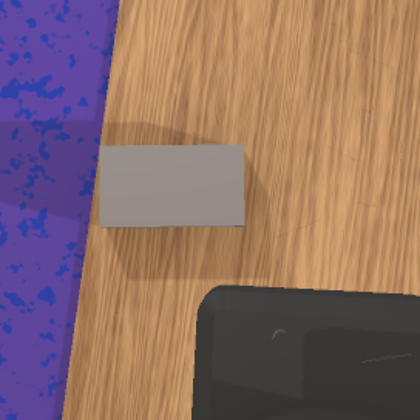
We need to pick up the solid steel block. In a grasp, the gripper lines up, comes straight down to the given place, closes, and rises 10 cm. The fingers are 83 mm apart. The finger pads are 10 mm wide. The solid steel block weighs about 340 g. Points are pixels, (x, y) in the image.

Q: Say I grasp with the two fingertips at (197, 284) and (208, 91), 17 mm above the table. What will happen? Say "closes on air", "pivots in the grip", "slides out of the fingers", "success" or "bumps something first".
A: success
